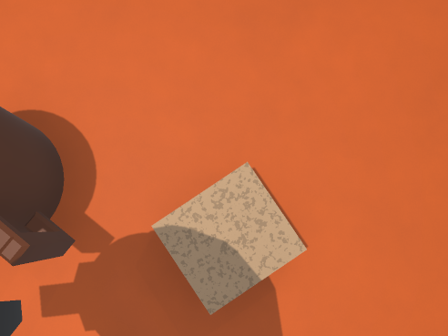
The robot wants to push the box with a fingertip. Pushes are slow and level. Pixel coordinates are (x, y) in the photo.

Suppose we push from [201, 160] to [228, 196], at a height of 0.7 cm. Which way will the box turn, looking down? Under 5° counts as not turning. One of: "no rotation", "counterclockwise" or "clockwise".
clockwise
